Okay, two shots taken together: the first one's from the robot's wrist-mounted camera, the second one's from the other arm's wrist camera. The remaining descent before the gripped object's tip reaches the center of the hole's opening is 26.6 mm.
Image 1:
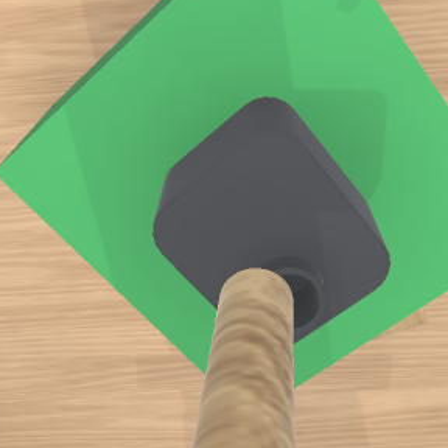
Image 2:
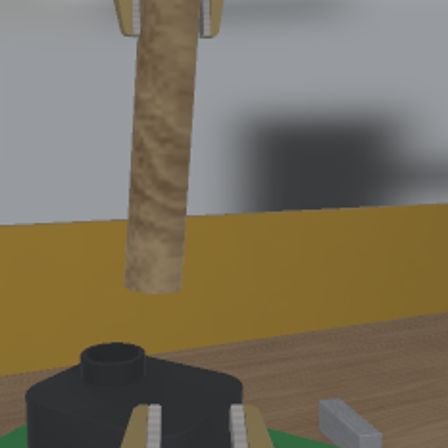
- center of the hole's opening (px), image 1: x=288, y=302
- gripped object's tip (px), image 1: x=256, y=301
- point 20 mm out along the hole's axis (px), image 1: x=292, y=339
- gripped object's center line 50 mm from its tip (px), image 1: x=245, y=424
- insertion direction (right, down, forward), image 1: [0.03, -0.52, 0.85]
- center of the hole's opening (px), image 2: x=113, y=352
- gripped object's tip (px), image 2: x=152, y=286
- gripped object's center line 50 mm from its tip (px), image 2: x=162, y=132
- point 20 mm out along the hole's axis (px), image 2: x=111, y=297
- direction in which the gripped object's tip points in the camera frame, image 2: [-0.06, 0.99, 0.14]
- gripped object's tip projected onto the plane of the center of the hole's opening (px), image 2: x=153, y=364
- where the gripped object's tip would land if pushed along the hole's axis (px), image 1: x=253, y=255

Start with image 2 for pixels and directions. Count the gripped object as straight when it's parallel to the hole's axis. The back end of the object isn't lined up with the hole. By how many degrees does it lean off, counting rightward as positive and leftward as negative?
+4°

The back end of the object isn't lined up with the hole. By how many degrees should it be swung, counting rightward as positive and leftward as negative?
-4°

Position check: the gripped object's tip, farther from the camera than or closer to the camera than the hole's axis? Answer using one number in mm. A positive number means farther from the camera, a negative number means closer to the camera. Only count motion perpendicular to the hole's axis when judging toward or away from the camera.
-12.8

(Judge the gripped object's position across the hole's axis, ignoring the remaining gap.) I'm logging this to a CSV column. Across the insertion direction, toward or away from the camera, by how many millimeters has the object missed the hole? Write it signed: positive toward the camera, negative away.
12.8

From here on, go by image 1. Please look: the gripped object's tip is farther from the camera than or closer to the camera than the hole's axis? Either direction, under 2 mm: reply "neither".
closer

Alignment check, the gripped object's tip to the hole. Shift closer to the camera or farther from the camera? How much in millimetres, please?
farther, 16.7 mm
